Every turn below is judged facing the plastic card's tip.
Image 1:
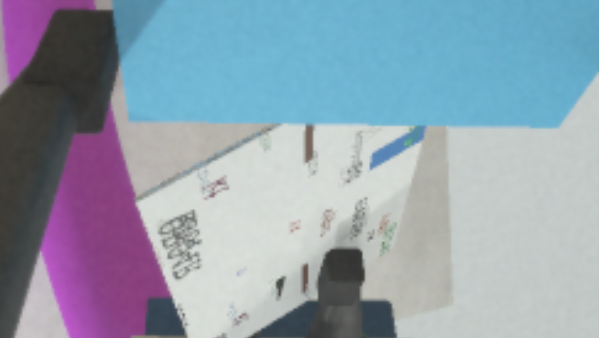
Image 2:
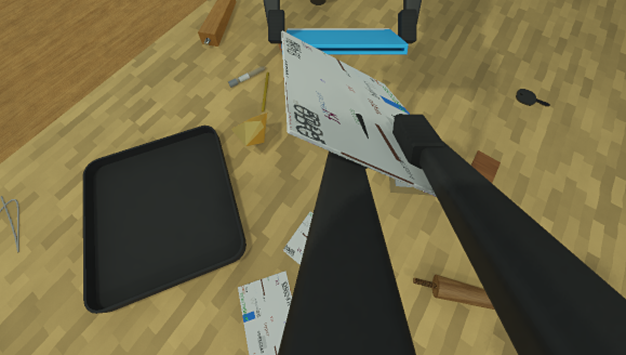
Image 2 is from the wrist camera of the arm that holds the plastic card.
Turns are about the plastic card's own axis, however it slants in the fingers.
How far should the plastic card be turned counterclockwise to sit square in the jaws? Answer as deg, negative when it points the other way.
-29
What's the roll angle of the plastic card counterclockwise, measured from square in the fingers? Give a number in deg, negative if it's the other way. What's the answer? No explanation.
+29
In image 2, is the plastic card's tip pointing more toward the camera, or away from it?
Away
